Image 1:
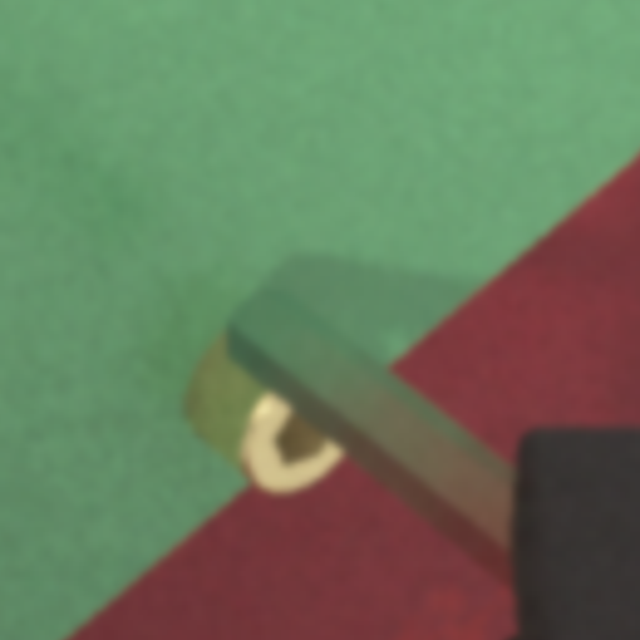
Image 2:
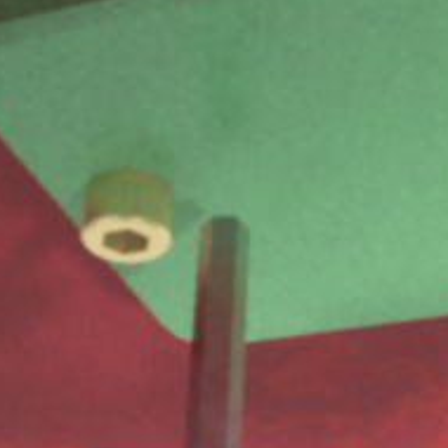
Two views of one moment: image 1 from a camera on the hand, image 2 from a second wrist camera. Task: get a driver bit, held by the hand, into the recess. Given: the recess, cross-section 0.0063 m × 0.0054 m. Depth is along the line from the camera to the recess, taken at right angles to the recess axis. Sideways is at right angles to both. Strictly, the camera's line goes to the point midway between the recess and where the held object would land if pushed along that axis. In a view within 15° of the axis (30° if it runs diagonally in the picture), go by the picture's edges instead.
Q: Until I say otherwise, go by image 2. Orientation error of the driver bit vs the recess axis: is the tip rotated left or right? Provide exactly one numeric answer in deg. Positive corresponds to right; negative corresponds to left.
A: 2
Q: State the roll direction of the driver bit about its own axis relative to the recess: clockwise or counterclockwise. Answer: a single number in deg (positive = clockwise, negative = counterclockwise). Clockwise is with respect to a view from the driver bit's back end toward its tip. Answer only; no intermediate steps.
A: 20
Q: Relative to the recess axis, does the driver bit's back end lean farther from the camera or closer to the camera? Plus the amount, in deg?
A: 1° farther
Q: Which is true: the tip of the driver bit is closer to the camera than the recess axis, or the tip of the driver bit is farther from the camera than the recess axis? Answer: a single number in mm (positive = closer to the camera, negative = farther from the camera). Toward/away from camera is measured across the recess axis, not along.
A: 5.3
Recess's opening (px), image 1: [308, 429]
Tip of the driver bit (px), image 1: [253, 320]
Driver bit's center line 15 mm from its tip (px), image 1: [405, 443]
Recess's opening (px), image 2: [125, 242]
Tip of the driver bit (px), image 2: [225, 225]
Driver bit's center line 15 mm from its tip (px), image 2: [218, 345]
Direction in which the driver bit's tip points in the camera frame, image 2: [0.05, -0.84, 0.55]
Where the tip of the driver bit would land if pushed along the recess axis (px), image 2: [225, 223]
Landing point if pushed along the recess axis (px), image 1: [251, 318]
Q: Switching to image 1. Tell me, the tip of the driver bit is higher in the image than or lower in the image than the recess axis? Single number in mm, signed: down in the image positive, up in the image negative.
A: -3.3
